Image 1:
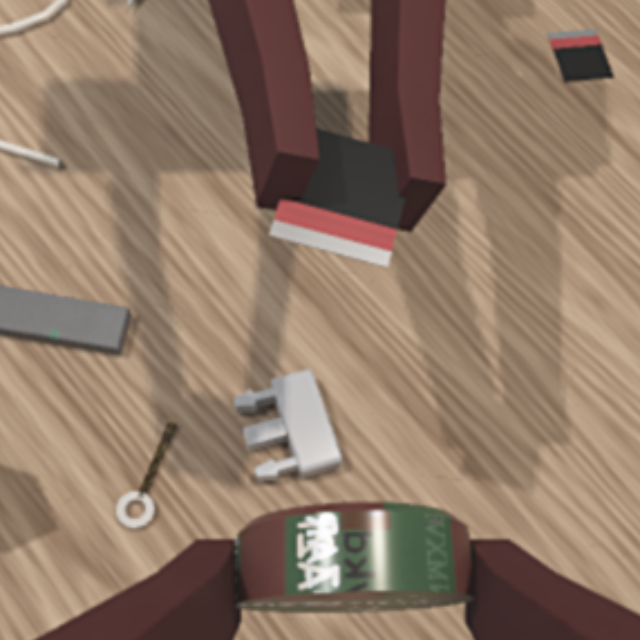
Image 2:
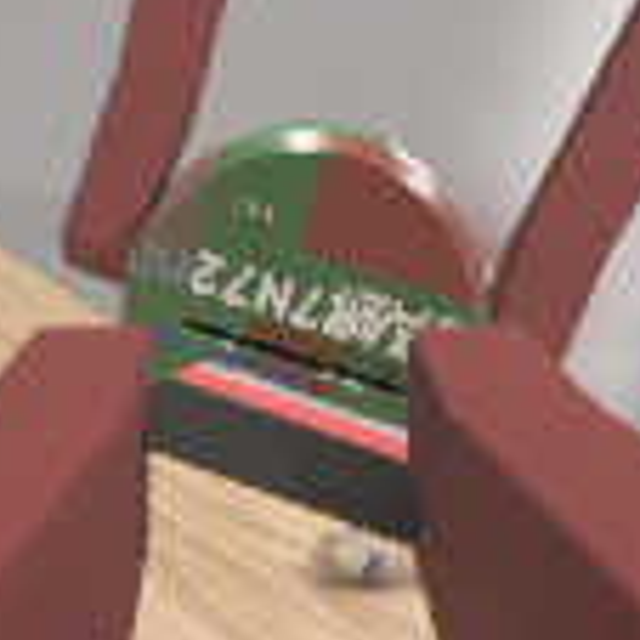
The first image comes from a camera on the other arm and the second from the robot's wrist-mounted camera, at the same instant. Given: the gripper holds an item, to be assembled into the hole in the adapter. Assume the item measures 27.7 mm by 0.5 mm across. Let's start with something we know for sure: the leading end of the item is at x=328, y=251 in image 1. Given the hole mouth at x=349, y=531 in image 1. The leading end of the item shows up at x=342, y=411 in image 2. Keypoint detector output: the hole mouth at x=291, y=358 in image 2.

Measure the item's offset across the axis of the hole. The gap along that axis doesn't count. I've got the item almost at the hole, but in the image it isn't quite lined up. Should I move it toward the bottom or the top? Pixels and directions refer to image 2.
bottom
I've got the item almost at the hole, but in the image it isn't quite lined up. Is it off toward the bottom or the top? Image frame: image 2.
top
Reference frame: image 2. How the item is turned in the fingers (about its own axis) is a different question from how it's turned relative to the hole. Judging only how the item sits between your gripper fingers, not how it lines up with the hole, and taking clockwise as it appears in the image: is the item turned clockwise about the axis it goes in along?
Yes
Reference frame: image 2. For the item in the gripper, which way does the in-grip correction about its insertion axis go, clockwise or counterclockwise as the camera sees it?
counterclockwise
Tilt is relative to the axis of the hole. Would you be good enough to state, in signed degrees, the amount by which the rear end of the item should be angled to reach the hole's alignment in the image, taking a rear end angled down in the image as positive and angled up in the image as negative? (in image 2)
+5°
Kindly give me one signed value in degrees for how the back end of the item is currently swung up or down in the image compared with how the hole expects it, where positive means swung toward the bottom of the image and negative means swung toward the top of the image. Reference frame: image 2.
-5°
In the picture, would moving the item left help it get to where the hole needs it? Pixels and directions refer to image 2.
Yes
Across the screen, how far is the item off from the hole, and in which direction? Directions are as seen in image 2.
6.7 mm to the right
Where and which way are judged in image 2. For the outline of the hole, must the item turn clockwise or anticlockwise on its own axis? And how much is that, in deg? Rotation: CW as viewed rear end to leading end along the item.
clockwise, 2°
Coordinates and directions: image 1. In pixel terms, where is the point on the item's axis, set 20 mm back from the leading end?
x=349, y=179
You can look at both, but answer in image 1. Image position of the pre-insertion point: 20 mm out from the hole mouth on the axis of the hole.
x=346, y=443
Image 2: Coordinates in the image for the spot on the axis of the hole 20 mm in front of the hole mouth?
x=286, y=397
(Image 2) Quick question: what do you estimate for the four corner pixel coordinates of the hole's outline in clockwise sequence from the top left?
x=187, y=318, x=399, y=386, x=395, y=397, x=184, y=329
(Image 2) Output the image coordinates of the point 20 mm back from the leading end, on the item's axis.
x=279, y=451
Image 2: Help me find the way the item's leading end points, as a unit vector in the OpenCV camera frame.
[0.32, -0.03, 0.95]
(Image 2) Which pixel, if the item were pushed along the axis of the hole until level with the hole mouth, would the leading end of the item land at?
x=343, y=286
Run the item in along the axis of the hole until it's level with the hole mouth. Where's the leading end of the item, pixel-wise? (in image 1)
x=335, y=520
